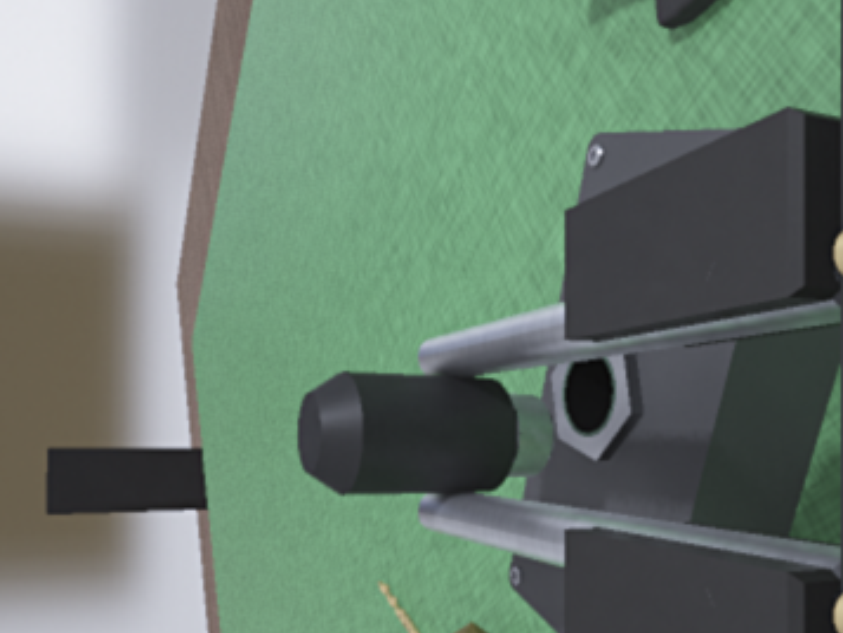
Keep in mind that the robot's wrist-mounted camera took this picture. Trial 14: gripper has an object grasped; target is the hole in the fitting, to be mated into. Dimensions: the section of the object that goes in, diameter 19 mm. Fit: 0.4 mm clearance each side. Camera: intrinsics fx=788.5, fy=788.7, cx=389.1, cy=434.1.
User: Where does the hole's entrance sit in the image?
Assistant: (588, 392)
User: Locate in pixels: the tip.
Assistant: (539, 435)
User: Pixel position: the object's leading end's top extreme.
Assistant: (540, 407)
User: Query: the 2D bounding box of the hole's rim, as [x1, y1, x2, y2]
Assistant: [564, 352, 613, 432]
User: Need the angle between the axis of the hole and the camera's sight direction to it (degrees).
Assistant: 54.1°
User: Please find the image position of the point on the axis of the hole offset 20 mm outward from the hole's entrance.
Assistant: (516, 390)
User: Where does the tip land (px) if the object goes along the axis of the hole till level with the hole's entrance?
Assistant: (596, 435)
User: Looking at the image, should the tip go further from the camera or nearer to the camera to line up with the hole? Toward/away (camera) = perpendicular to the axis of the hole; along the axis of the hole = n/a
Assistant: further
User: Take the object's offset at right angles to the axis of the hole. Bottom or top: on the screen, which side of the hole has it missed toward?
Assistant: bottom
